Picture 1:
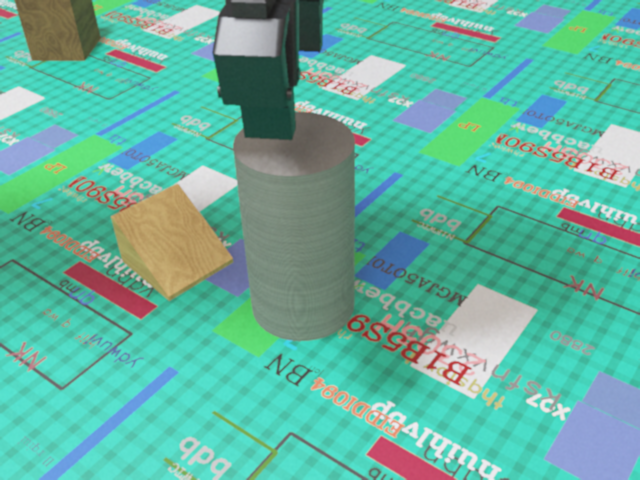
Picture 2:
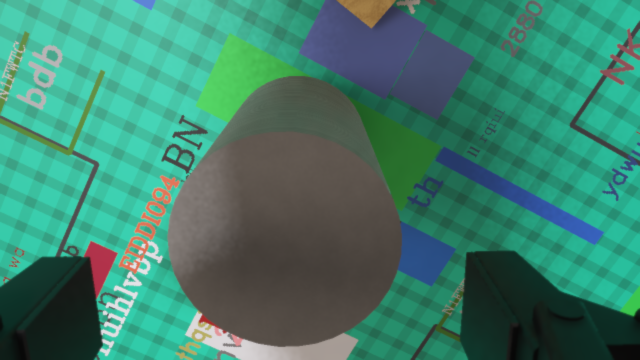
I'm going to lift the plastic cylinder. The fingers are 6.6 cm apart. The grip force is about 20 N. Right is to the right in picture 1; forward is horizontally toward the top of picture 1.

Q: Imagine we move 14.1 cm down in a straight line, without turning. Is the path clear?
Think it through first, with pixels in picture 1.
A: Path of the gripper's tip: (287, 86) to (302, 326)
Height above the table: 12.4 cm to -1.8 cm
After 7.7 cm, the body of the gripper hits the plastic cylinder at (289, 112).
Answer: No.
